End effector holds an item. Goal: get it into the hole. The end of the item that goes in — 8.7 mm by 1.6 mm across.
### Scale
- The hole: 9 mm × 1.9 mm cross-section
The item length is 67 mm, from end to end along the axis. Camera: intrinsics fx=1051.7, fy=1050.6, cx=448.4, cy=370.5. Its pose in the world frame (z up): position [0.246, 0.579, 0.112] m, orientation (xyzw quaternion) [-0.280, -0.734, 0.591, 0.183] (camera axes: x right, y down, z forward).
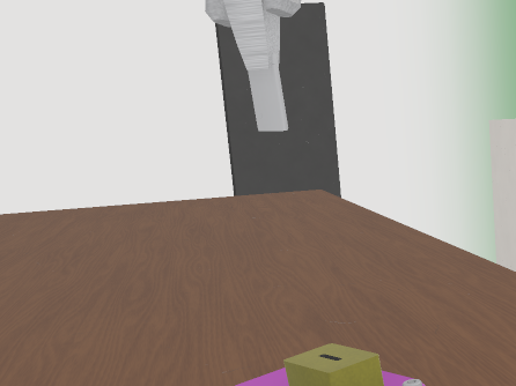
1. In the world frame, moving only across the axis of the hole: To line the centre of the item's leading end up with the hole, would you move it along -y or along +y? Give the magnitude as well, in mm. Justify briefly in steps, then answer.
Move right ≈ 2.6 mm, along [-0.86, 0.50, 0.10]
Move farther from the camera ≈ 2.9 mm, along [-0.49, -0.87, 0.06]
y: 2.6 × 0.5 + 2.9 × -0.87 = -1.2 mm
Answer: -y, 1.2 mm

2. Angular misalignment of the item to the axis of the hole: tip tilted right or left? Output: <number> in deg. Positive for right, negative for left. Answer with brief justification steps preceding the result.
Tip at (273, 130)
20 mm back along its center line: (258, 39)
If it were straight, that would be at (254, 39)
The difference has a component of 3.1 px right
At about 4.56 px/mm, that's 3.1 / 4.56 = 0.7 mm
Its tail end leans asin(0.7 / 20) = 2° that way, so its tip points left
Answer: -2

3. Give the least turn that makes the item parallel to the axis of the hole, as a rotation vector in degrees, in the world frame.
[4, 0, 0]

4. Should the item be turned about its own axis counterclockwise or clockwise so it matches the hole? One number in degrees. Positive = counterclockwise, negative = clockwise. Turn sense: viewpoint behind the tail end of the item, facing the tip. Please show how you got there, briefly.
Across its tip, its midline runs from (260, 130) to (286, 130)
Matched to the hole, that would run from (264, 130) to (282, 131)
So it's rolled about 16° counterclockwise
Answer: -16

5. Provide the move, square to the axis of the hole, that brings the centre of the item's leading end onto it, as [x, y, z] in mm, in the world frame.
[-3.7, -1.2, 0.4]

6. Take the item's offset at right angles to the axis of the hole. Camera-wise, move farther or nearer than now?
Farther

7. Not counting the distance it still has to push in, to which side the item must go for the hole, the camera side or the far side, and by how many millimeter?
To the far side, 2.9 mm.

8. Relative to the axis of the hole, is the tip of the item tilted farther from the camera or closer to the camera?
farther
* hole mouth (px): (330, 357)
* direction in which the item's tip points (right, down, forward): [0.11, 0.93, 0.35]
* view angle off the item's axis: 84 deg
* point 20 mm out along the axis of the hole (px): (314, 278)

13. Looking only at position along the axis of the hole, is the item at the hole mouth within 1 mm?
no
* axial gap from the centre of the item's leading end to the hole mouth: 56.0 mm
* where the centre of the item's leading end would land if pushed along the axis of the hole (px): (320, 362)
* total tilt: 4 deg
